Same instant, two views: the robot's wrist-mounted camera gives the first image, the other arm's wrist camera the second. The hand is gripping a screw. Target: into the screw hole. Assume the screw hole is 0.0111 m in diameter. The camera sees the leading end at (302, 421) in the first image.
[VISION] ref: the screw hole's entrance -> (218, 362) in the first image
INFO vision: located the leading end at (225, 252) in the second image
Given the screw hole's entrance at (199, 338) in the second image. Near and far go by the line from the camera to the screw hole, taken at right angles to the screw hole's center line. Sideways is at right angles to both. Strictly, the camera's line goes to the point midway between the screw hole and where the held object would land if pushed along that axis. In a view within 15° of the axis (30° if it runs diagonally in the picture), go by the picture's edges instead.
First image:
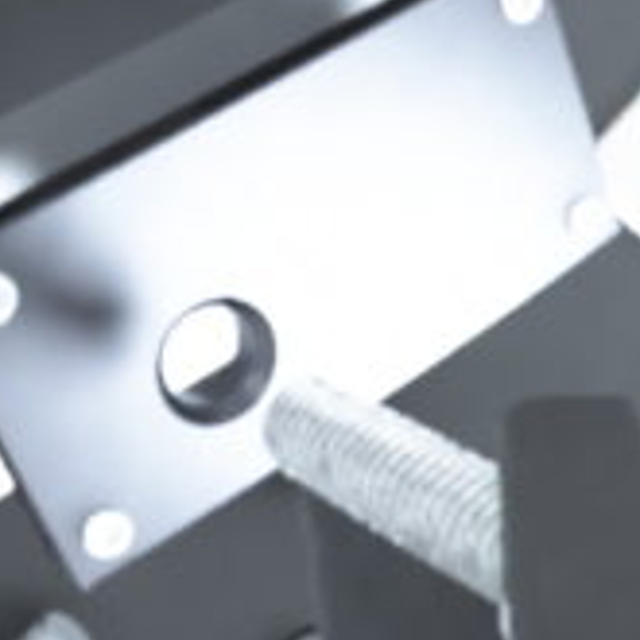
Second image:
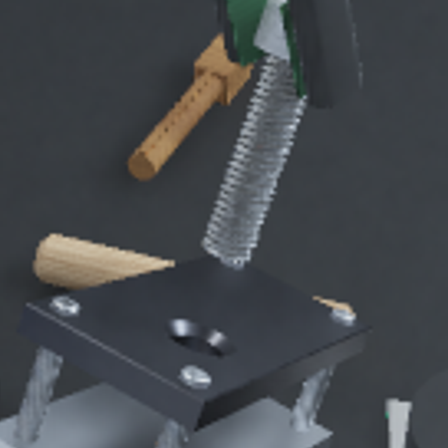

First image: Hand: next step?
Shift the screw 0.7 mm toward the top of the picture and 0.8 mm away from the viewer. Then guide it straight in.
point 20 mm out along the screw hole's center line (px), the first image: (319, 423)
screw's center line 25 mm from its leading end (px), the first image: (460, 514)
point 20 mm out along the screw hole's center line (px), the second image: (231, 245)
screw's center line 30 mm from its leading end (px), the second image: (276, 106)
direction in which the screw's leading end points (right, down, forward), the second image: [-0.27, 0.86, 0.44]
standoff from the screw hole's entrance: 18.6 mm
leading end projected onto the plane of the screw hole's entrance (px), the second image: (195, 338)
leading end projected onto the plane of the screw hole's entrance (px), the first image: (210, 364)
